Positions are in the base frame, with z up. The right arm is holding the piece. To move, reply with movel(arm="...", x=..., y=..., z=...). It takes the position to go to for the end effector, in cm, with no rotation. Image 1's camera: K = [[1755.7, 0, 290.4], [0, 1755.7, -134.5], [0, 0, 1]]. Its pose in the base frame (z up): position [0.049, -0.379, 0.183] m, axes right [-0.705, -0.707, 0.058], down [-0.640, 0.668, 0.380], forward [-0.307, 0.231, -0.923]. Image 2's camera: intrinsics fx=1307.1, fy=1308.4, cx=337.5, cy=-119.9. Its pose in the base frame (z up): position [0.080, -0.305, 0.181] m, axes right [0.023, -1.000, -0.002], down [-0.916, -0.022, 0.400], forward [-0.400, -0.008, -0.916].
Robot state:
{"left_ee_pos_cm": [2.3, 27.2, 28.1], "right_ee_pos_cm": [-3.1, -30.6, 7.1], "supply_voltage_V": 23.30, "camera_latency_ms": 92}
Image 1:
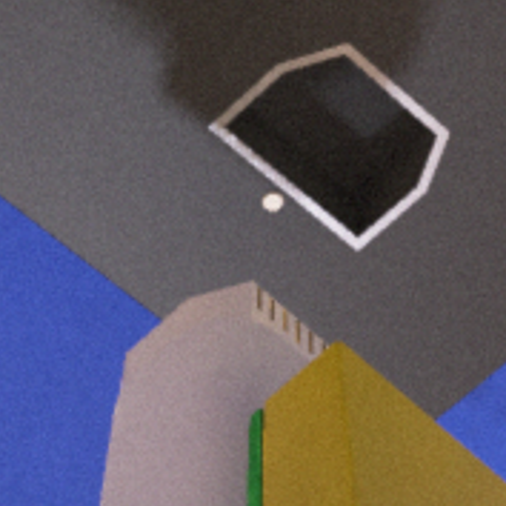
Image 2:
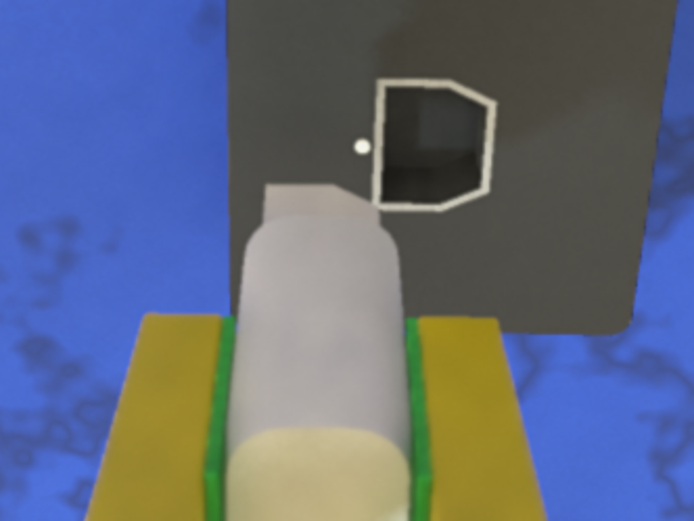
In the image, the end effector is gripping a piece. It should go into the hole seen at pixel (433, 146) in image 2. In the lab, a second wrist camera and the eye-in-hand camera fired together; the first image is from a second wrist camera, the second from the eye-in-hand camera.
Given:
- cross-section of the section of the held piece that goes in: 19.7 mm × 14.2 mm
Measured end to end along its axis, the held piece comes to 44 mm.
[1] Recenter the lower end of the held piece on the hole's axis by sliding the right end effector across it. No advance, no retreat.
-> movel(arm="right", x=-3.0, y=-32.2, z=7.1)
